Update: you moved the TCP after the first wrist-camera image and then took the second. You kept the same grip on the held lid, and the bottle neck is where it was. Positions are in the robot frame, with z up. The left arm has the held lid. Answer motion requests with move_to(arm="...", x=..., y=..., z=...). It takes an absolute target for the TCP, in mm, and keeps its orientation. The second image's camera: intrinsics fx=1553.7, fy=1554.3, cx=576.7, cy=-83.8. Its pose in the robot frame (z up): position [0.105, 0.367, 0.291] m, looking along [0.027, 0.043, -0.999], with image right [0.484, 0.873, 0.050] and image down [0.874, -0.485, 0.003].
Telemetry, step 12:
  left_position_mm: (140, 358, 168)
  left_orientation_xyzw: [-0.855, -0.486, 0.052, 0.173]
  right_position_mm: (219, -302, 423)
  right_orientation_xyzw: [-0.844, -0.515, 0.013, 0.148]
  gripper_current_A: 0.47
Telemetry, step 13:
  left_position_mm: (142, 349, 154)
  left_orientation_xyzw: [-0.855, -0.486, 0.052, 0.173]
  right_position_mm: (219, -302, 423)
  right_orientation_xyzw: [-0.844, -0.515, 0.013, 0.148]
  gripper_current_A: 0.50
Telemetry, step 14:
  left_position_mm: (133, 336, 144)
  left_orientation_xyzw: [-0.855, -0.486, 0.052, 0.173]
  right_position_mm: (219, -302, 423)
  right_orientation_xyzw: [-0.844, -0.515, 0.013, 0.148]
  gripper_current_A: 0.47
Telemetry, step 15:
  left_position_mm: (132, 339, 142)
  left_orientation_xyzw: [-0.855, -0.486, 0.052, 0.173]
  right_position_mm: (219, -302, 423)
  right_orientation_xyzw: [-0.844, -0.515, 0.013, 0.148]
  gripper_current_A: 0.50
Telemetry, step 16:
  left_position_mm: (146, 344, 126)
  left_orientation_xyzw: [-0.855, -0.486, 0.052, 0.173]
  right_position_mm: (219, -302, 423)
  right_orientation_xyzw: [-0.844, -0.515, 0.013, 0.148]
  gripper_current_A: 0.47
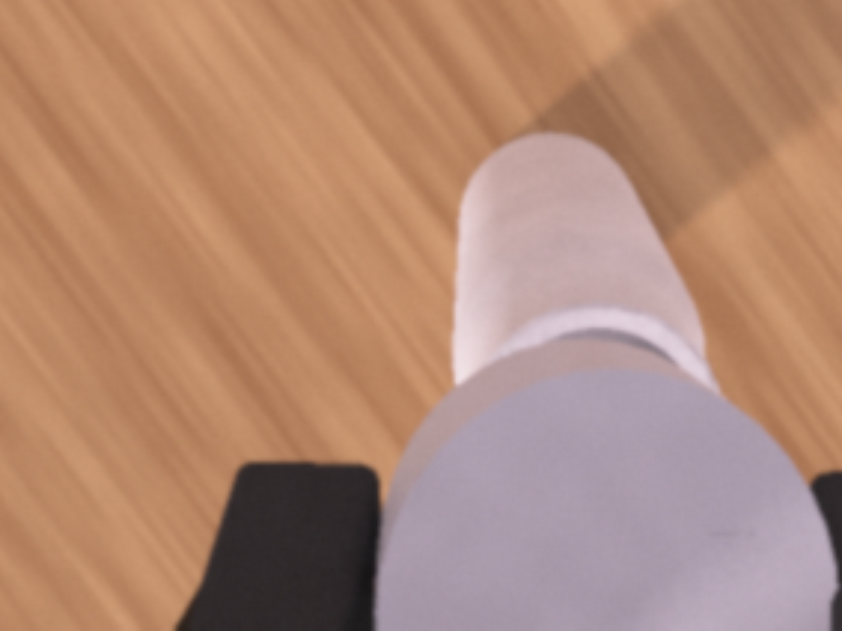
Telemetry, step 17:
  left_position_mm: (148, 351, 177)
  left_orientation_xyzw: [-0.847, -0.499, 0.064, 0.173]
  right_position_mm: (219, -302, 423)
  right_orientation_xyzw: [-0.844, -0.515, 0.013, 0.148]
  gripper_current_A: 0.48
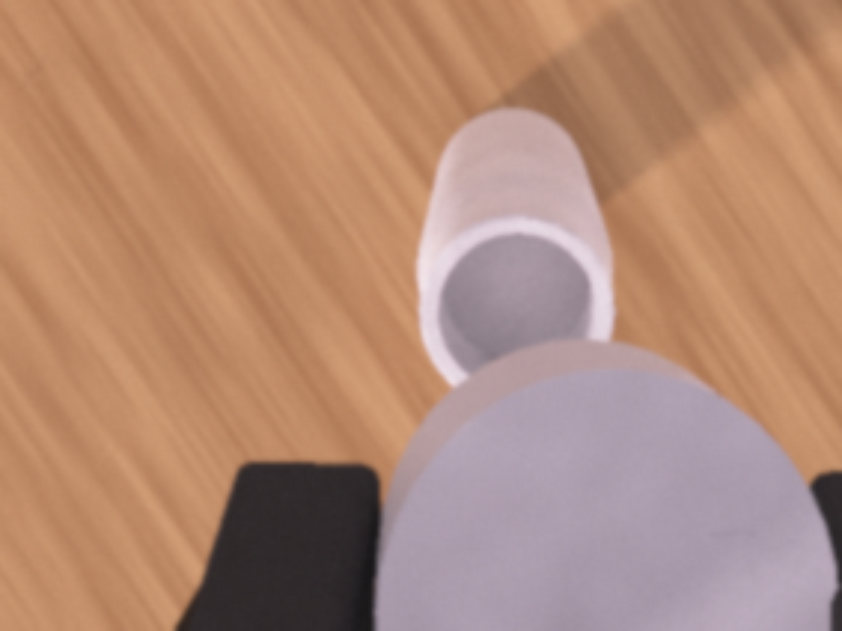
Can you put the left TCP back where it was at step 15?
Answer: move_to(arm="left", x=132, y=339, z=142)
